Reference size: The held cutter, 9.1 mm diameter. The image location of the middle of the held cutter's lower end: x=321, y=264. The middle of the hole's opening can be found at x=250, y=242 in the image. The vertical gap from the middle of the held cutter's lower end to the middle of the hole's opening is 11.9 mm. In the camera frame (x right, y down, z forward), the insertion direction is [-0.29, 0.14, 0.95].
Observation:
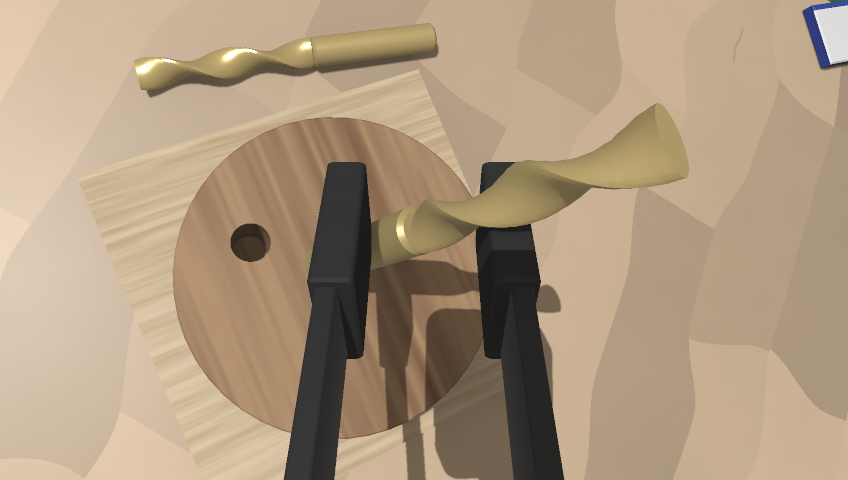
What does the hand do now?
Swing the held cutter's tail end 18° left and 4° down in the image, pivoting on its lower end. Move the held cutter 0.016 m left and 0.006 m up in the image. Then slide it straight in.
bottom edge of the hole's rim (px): x=249, y=261
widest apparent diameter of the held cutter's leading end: 31 px
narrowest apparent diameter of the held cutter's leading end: 28 px
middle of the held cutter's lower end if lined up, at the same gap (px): x=251, y=235
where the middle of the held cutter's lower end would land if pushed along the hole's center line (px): x=315, y=268
